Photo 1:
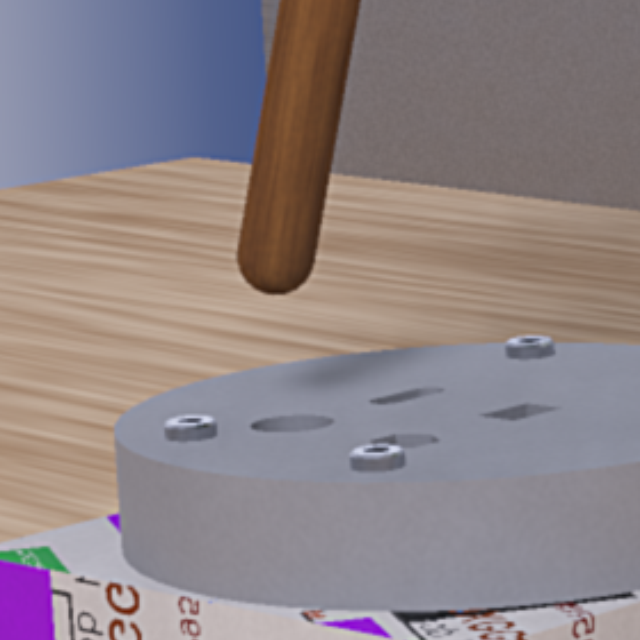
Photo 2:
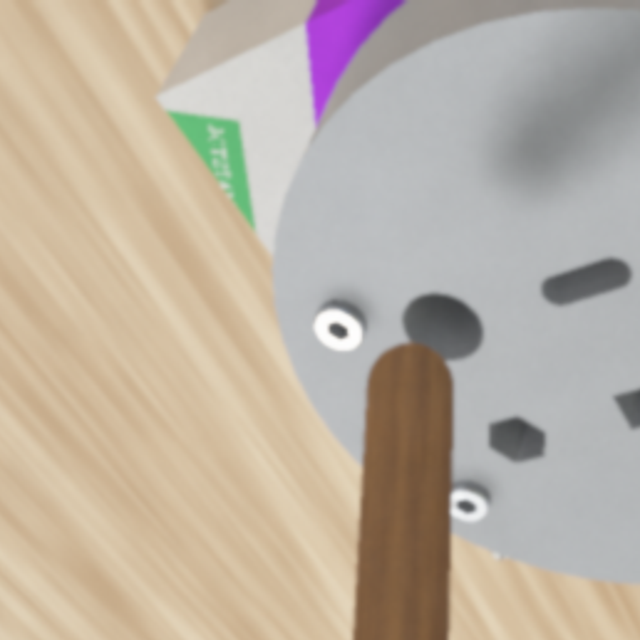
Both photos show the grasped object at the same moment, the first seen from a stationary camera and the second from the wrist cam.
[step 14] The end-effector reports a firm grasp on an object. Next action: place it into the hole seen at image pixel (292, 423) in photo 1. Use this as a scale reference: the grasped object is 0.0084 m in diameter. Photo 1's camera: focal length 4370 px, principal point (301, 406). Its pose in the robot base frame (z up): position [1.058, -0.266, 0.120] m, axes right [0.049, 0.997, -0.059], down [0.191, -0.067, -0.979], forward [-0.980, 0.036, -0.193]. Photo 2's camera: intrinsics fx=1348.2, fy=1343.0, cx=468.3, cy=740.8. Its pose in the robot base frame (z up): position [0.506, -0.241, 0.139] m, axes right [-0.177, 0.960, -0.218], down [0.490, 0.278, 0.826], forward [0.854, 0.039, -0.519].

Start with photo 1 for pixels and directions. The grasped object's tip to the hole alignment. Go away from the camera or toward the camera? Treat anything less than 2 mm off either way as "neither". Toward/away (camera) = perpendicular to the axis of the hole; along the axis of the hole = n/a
toward

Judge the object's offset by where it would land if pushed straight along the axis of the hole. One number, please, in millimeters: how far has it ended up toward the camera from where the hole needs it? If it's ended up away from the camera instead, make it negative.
-7.3 mm

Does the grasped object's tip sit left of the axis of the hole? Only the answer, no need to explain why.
yes

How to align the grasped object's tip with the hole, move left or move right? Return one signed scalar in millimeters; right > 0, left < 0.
1.5

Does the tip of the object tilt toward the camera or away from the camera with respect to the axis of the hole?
away

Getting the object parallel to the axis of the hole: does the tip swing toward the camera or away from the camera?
toward
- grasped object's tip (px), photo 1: (269, 293)
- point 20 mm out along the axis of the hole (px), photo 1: (280, 236)
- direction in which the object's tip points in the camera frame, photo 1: [-0.17, 0.95, 0.25]
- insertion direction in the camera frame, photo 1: [0.06, 0.98, 0.19]
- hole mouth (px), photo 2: (442, 327)
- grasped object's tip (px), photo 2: (411, 354)
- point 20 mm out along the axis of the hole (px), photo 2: (396, 462)
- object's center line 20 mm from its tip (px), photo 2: (405, 527)
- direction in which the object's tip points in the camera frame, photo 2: [0.01, -0.90, 0.43]
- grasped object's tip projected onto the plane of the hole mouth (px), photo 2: (442, 269)
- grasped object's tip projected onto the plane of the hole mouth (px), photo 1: (276, 411)
